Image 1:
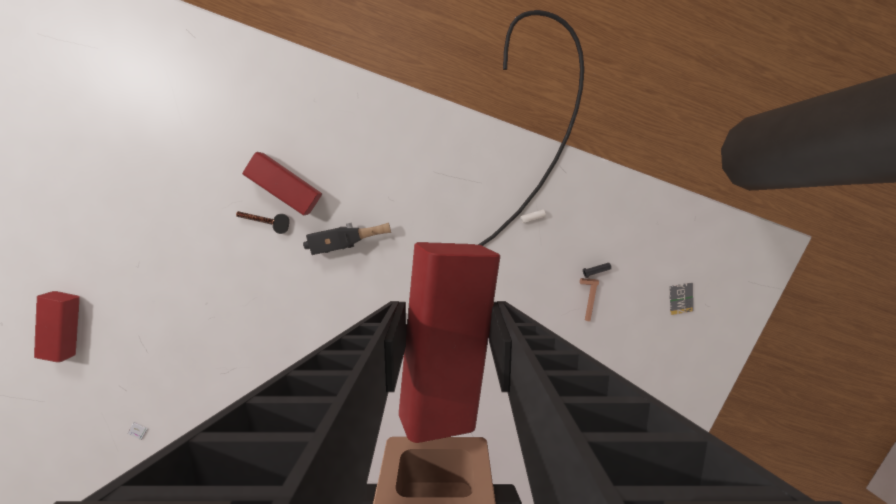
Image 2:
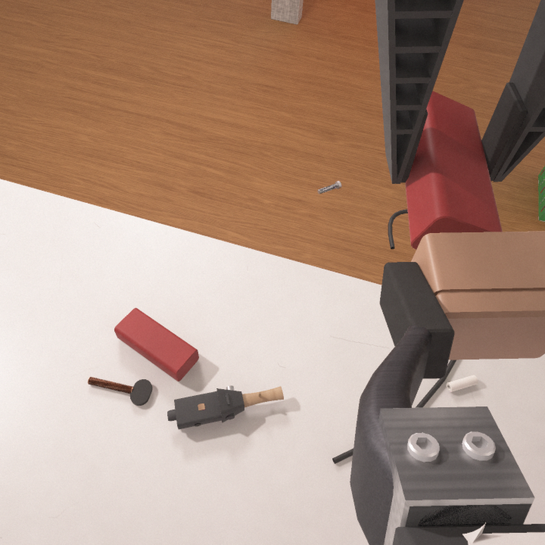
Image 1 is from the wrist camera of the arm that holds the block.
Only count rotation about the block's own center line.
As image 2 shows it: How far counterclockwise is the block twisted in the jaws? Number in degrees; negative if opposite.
-22

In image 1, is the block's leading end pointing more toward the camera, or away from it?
Away

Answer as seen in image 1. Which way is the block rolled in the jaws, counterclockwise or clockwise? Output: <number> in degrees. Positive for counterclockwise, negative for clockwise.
22
